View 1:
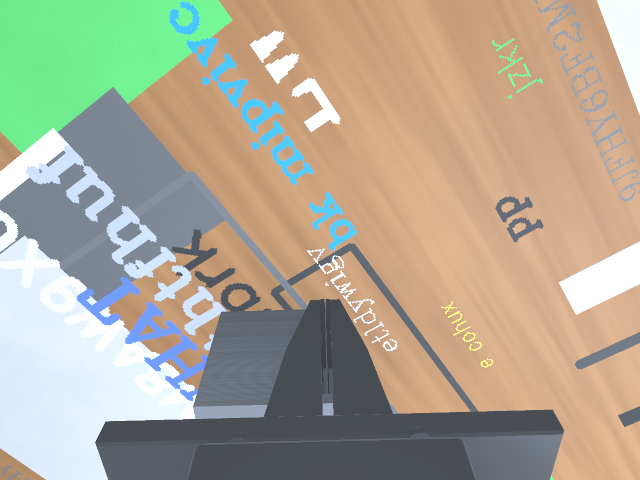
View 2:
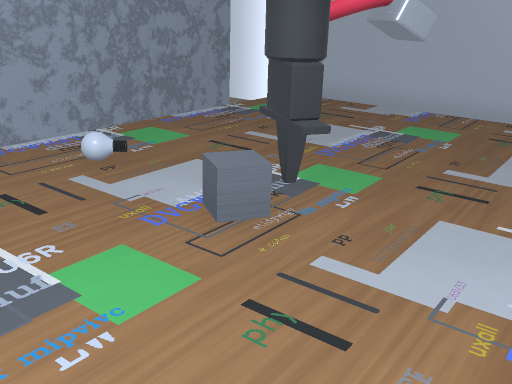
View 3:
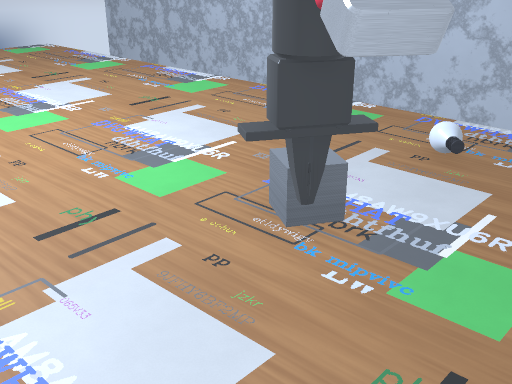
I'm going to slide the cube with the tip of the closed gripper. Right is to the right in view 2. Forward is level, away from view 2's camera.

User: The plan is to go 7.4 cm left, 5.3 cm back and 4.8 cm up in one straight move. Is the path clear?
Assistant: No.
